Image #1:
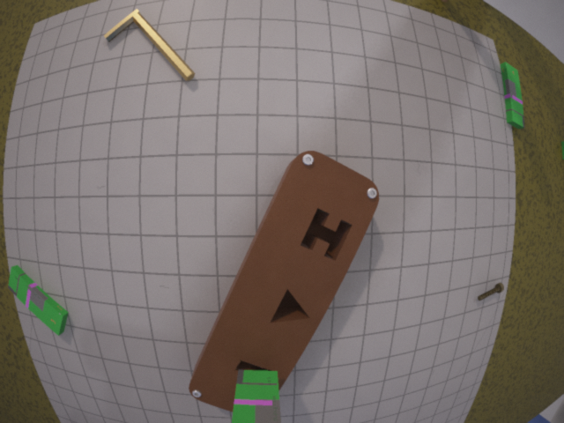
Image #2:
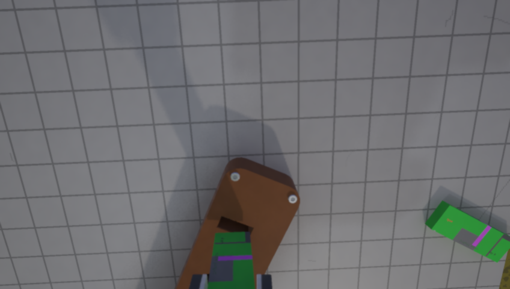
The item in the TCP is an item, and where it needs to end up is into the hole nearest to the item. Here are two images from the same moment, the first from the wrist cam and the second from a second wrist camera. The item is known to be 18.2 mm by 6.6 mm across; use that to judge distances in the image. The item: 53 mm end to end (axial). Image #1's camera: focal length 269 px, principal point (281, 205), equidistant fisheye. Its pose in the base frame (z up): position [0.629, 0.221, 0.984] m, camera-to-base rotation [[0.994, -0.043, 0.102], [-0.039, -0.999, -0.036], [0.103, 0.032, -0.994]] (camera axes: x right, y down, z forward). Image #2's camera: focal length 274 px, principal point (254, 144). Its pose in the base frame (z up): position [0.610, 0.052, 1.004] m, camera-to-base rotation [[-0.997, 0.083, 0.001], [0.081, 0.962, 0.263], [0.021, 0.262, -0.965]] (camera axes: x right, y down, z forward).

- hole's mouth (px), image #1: (255, 371)
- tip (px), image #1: (257, 375)
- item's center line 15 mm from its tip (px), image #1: (257, 396)
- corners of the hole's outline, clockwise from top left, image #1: (240, 360), (275, 372), (269, 381), (235, 370)
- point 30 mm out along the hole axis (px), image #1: (257, 412)
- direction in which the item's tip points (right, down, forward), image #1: [-0.06, -0.08, 1.00]
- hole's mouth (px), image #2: (235, 227)
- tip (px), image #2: (232, 237)
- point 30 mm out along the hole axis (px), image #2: (231, 264)
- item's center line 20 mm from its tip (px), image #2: (232, 261)
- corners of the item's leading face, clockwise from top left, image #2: (215, 232), (249, 231), (250, 242), (215, 244)
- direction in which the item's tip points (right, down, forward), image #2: [-0.07, -0.21, 0.97]
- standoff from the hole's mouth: 6.2 mm
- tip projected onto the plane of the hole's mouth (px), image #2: (233, 231)
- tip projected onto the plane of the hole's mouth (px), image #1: (257, 368)
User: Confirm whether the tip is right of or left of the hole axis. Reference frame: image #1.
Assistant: right
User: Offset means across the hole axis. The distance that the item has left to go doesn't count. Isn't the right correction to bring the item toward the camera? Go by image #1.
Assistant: No
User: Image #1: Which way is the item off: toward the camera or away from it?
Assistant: Toward the camera, 2.4 mm.
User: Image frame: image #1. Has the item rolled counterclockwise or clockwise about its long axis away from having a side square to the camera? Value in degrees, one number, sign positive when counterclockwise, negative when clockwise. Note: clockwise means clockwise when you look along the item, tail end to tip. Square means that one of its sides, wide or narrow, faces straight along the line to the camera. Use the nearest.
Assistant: 1
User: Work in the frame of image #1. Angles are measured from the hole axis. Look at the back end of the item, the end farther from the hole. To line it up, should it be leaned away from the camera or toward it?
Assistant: Toward it
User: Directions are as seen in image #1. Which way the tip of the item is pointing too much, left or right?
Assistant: It points too much to the right.
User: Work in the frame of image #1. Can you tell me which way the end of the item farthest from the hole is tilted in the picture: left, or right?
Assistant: Left
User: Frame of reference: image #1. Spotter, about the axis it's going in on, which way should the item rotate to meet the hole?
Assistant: Clockwise
